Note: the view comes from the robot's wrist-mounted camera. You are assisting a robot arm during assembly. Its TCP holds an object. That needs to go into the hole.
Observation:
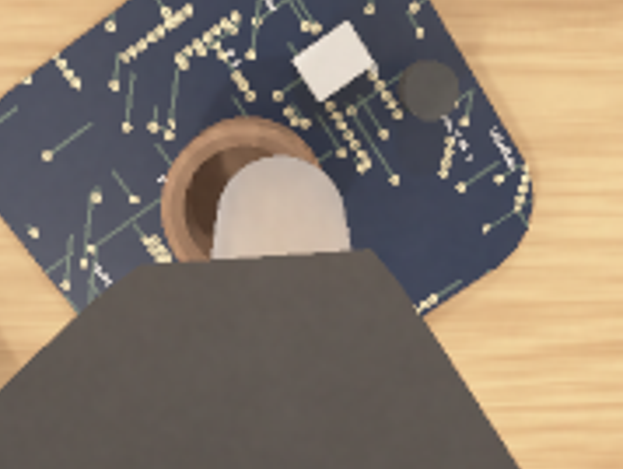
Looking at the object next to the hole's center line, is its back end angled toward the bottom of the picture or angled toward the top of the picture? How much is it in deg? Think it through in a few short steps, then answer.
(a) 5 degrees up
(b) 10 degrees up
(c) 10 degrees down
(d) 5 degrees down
Tip at (281, 219)
10 mm back along its center line: (281, 246)
If it were straight, that would be at (281, 232)
The difference has a component of 14.1 px toward the bottom of the picture
At about 8.42 px/mm, that's 14.1 / 8.42 = 1.7 mm
Its back end leans asin(1.7 / 10) = 10° that way, so its tip points toward the top of the picture
Final answer: c

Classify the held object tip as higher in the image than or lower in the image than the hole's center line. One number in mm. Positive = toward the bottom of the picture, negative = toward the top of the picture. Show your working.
Tip at (281, 219), hole at (246, 212)
Gap along the axis ≈ 11.1 mm
Pushed straight in, it lands at (281, 207)
Its miss has a component of 4.3 px toward the top of the picture
Scale that way ≈ 7.41 px/mm
Offset = 4.3 / 7.41 = 0.6 mm
Final answer: -0.6

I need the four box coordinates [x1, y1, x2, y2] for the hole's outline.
[182, 147, 309, 274]

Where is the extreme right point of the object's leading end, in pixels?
(344, 219)

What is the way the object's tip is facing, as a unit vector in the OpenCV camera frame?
[-0.06, -0.51, 0.86]
